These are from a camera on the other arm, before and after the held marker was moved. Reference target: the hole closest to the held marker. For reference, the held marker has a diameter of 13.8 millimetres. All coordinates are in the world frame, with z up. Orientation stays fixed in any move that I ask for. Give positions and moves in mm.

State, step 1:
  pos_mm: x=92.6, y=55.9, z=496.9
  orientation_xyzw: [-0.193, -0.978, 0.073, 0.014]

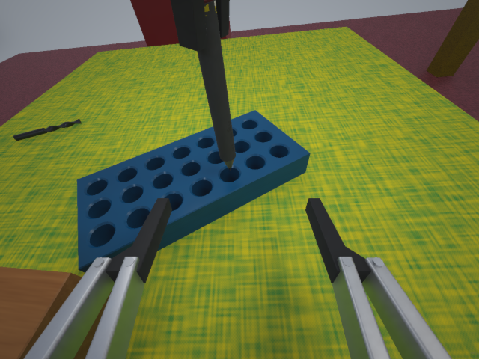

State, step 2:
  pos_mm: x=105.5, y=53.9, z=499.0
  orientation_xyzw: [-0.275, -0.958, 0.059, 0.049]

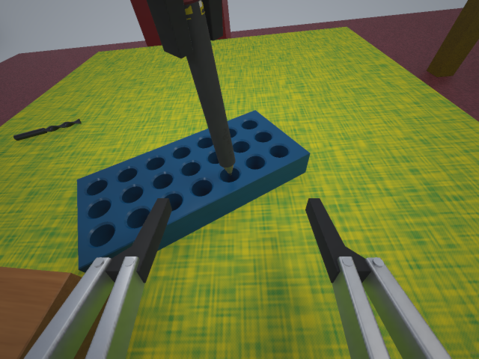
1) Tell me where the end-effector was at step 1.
x=92.6, y=55.9, z=496.9

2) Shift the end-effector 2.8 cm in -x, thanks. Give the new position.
x=77.5, y=53.9, z=499.0
